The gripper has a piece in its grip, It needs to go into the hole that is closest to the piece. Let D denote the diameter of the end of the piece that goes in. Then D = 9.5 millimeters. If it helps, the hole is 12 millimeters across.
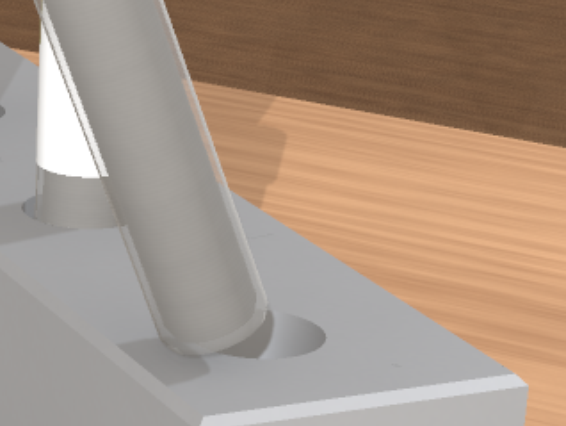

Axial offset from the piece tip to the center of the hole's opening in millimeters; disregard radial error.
2 mm
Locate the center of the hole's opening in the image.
(255, 333)
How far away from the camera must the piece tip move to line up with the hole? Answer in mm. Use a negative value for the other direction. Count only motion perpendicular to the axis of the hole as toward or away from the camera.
4
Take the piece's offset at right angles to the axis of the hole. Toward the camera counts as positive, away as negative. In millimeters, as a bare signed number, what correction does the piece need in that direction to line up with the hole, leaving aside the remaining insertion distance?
-4
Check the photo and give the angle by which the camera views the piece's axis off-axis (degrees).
64
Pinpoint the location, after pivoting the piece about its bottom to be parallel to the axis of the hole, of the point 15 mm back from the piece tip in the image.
(227, 153)
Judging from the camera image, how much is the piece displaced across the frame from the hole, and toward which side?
3 mm toward the left
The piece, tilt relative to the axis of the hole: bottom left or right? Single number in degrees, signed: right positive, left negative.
21
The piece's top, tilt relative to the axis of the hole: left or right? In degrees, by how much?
21° left
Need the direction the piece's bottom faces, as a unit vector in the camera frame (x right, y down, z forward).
[0.33, 0.81, 0.48]
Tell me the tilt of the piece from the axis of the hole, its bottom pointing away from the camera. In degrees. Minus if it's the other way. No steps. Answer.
8
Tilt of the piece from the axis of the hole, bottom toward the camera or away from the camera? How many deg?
8° away
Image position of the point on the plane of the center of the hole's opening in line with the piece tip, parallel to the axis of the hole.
(215, 347)
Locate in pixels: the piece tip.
(216, 327)
